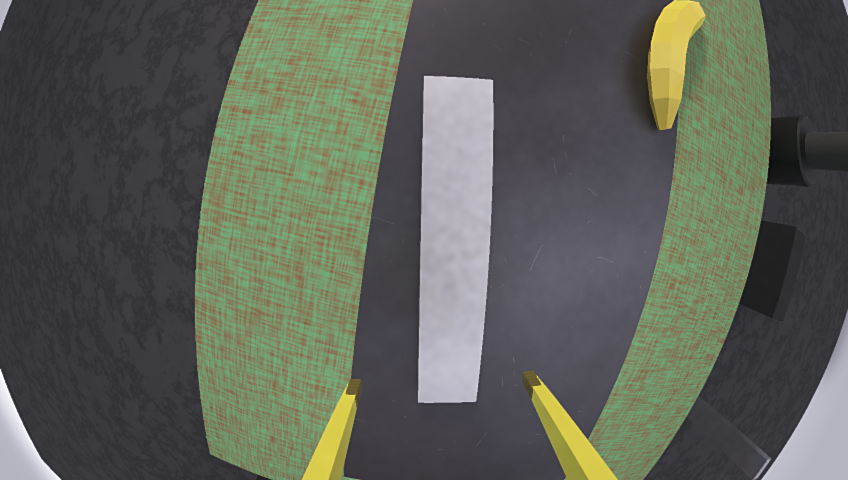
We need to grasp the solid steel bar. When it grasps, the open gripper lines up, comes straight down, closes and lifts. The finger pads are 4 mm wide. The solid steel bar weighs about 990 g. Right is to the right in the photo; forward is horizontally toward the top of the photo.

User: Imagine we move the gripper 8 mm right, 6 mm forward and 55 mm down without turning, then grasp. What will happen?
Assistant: It swings in the fingers, since they grip too far from its center of mass.

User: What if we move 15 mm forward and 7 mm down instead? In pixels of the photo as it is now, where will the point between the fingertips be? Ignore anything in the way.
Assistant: [443, 352]

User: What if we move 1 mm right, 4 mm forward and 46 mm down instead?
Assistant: [440, 338]

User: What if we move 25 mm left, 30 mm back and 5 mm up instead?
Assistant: [397, 430]

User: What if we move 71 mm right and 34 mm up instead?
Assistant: [596, 407]

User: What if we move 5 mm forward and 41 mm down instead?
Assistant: [438, 340]

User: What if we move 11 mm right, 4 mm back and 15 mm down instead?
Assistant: [460, 373]

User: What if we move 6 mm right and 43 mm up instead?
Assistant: [465, 438]

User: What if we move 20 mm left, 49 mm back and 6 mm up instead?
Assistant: [407, 455]
